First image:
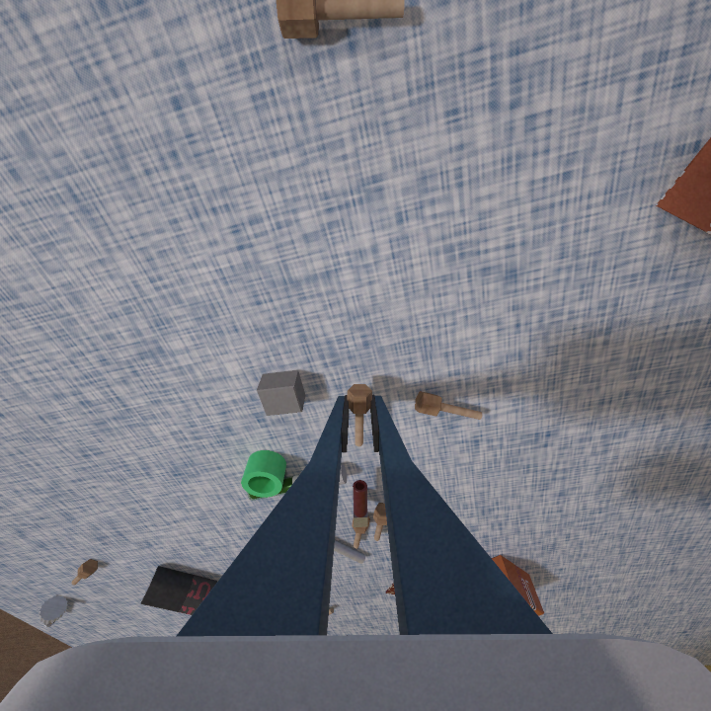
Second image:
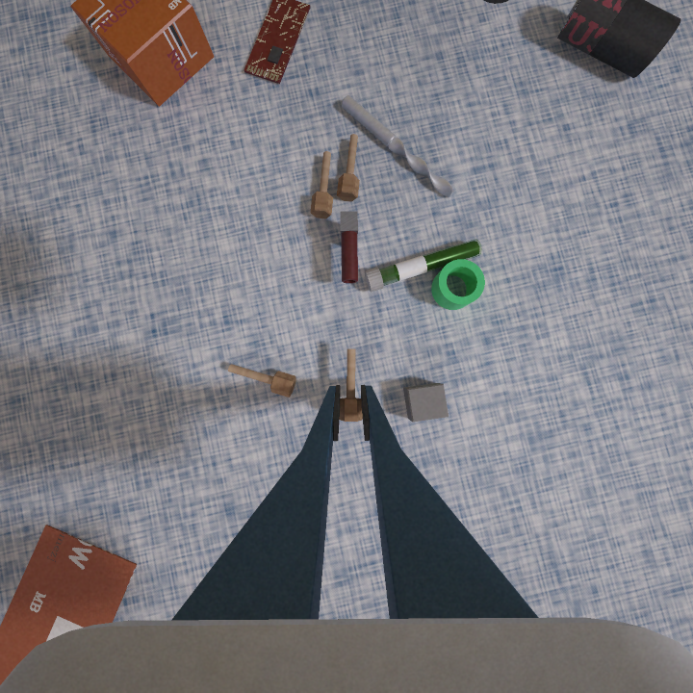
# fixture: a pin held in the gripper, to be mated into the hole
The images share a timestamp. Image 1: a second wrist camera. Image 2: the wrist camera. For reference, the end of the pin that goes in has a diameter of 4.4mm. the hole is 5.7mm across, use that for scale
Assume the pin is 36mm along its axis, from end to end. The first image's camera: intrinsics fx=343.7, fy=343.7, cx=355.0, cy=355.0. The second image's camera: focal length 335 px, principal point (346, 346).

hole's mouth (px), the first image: (360, 485)
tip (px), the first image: (359, 443)
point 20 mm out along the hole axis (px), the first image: (359, 462)
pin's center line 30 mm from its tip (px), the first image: (359, 399)
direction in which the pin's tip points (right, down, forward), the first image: [0.00, 0.85, 0.53]
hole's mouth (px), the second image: (349, 281)
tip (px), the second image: (351, 349)
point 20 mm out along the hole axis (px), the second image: (350, 320)
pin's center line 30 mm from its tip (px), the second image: (350, 408)
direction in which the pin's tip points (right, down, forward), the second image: [0.01, -1.00, 0.06]
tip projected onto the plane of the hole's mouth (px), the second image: (350, 281)
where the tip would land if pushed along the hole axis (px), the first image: (359, 484)
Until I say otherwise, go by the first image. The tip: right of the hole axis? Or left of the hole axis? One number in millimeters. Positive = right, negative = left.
-0.1
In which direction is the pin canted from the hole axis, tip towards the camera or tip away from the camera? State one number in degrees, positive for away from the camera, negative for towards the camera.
-1
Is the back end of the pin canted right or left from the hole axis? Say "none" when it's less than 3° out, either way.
none
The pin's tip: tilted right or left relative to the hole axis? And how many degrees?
left, 1°
